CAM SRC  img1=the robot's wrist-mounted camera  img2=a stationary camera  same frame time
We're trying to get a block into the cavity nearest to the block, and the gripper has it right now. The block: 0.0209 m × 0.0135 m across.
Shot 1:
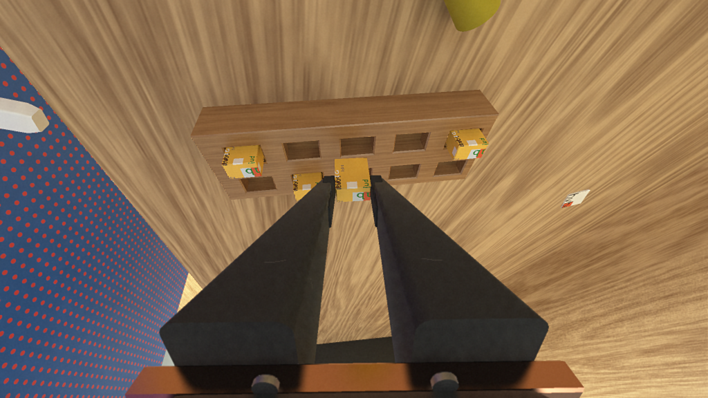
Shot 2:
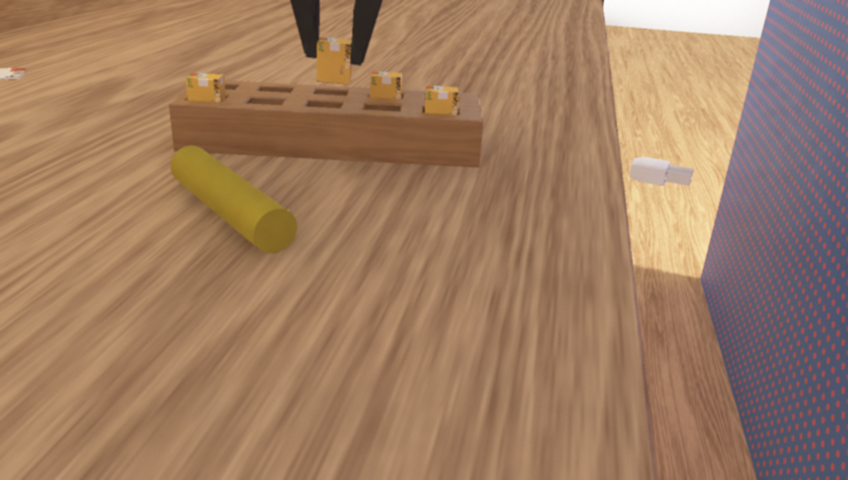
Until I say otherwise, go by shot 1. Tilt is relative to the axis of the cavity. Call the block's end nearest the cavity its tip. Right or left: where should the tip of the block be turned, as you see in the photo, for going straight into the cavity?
left
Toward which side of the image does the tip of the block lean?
Right
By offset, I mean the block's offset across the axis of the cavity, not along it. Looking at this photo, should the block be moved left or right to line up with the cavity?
It should be moved right.
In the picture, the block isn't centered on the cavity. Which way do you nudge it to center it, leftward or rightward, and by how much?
Rightward, 6.6 mm
